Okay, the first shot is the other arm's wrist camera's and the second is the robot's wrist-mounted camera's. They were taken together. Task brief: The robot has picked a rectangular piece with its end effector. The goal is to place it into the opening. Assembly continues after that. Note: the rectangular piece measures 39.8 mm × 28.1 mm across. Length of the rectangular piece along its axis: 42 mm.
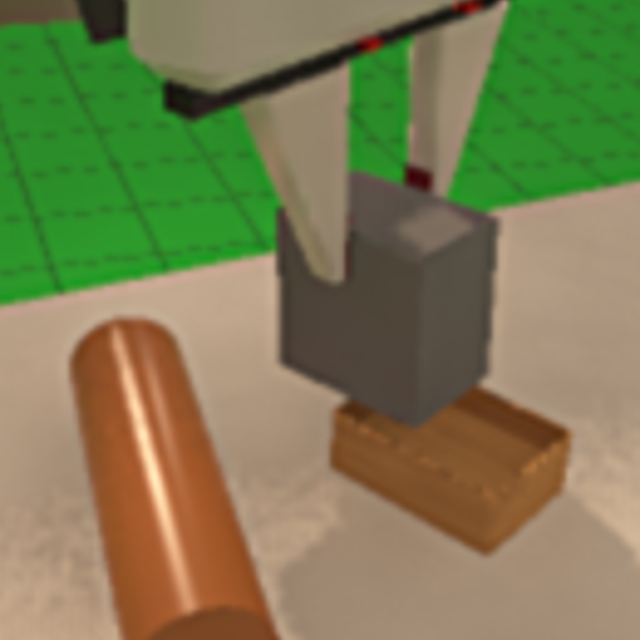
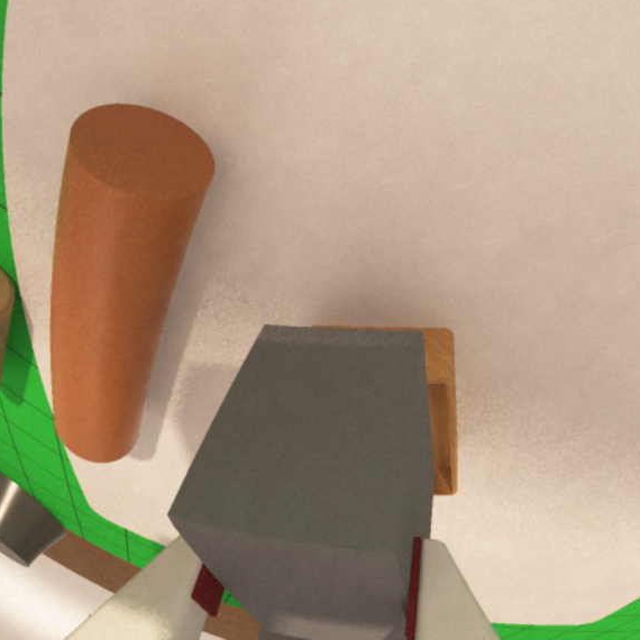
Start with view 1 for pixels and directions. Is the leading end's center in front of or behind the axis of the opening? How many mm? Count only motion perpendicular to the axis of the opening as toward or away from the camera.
9 mm behind
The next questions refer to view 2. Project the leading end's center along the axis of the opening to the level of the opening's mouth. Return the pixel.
[360, 389]
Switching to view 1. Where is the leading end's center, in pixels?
[382, 372]
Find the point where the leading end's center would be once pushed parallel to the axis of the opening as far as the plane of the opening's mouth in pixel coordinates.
[380, 389]
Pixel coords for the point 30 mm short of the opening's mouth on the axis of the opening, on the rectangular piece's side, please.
[466, 305]
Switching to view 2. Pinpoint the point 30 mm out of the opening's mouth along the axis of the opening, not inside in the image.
[365, 566]
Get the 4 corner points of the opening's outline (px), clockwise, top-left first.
[293, 378], [446, 383], [452, 494], [333, 489]
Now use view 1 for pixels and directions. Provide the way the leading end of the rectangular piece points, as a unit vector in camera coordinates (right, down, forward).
[0.00, 0.91, 0.42]
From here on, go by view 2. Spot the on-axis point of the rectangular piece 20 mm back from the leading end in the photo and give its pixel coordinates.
[337, 490]
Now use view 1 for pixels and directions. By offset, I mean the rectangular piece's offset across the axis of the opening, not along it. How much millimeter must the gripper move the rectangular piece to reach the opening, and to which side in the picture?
17 mm to the right
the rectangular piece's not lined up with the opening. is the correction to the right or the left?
to the right
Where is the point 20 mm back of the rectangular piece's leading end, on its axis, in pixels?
[384, 297]
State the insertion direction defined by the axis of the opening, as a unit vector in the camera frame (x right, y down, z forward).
[-0.05, 0.90, 0.44]
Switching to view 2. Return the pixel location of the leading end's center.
[357, 406]
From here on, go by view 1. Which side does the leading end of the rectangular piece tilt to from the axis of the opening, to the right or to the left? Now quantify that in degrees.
3° right
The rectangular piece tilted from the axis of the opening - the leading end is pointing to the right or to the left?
right
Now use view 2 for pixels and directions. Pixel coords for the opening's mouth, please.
[381, 445]
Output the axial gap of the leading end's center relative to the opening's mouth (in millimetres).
5
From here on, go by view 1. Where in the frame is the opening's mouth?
[452, 420]
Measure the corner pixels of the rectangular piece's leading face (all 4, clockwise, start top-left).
[282, 367], [353, 323], [483, 378], [415, 429]
